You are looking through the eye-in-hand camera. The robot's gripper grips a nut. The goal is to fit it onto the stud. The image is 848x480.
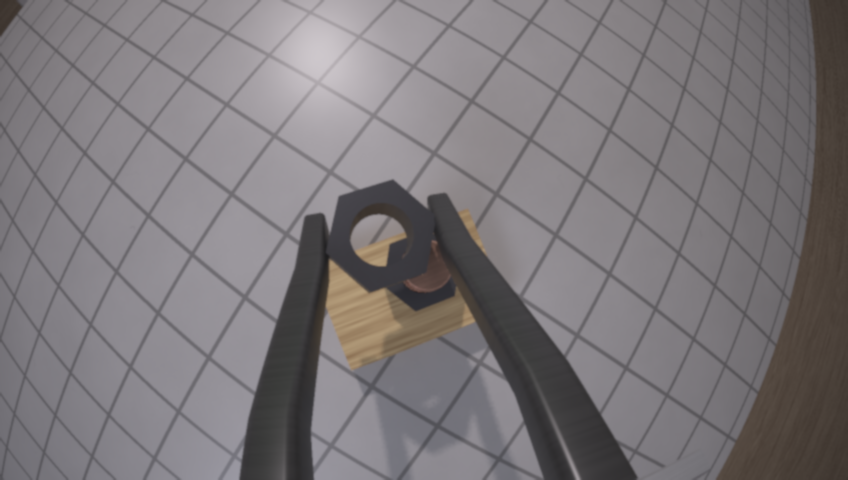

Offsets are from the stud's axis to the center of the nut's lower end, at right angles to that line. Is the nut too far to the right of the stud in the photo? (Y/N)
N
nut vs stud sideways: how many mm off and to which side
18.1 mm, left
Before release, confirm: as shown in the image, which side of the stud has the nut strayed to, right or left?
Left
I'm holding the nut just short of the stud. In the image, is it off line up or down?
up
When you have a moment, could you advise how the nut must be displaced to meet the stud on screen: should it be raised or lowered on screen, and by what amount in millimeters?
Lowered, 7.3 mm
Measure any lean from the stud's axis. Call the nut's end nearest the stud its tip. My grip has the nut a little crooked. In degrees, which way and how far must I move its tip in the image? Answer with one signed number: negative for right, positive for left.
-5°
